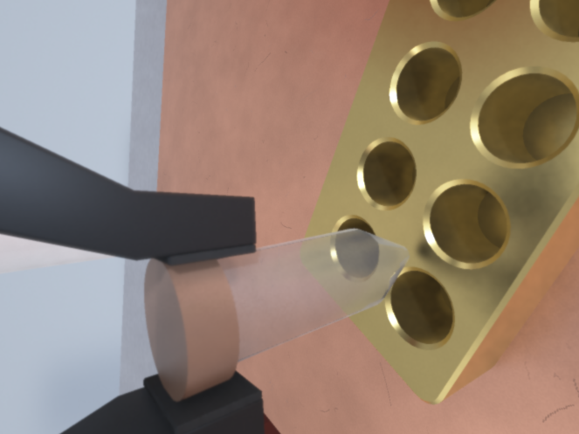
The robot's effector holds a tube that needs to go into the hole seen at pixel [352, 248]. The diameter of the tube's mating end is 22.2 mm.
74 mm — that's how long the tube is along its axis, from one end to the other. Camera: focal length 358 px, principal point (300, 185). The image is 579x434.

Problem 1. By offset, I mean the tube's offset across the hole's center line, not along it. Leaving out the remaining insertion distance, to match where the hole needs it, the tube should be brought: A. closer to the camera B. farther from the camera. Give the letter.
B

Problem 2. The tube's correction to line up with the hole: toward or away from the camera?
Away

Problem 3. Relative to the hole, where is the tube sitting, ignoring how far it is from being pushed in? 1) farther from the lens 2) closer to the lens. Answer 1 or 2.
2

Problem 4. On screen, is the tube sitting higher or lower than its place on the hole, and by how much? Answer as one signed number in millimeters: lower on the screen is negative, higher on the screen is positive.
-4.7 mm

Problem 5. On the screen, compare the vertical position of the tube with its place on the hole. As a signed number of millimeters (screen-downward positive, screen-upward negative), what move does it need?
-4.7 mm

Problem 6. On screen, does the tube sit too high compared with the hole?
No

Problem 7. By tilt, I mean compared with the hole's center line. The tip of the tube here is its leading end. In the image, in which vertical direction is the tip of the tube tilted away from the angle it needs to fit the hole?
Up

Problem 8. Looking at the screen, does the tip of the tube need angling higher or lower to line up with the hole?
Lower

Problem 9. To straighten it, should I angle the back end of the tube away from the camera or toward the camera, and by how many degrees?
Toward the camera, 2 degrees

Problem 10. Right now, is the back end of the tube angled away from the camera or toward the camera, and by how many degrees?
Away from the camera, 2 degrees

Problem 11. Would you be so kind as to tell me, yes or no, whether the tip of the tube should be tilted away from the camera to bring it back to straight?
Yes
